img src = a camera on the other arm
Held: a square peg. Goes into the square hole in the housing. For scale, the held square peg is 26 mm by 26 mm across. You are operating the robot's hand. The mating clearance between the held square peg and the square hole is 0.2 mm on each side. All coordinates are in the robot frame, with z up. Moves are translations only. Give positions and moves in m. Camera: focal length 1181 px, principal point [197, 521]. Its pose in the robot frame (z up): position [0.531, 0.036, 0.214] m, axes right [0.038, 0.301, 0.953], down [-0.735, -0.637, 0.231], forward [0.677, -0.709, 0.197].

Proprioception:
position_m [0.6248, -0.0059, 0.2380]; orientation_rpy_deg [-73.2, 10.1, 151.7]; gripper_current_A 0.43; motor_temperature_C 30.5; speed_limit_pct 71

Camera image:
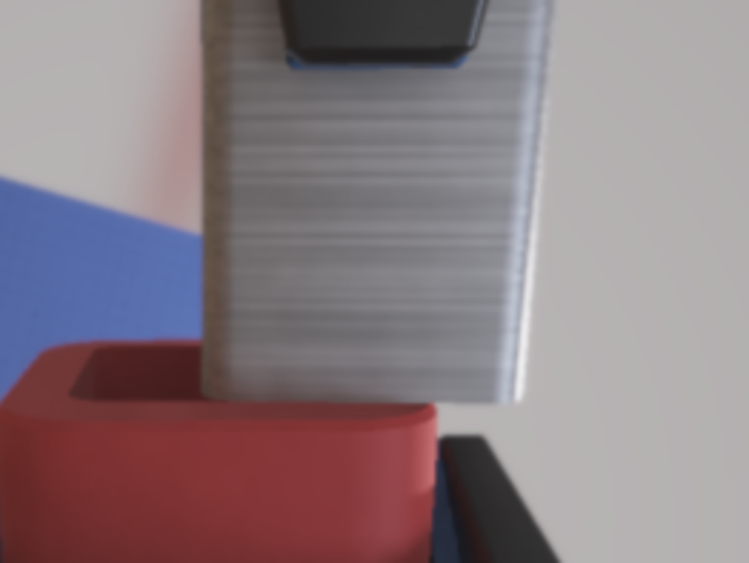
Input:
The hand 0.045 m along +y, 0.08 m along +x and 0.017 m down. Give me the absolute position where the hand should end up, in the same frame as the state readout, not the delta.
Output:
[0.7048, 0.0391, 0.2210]
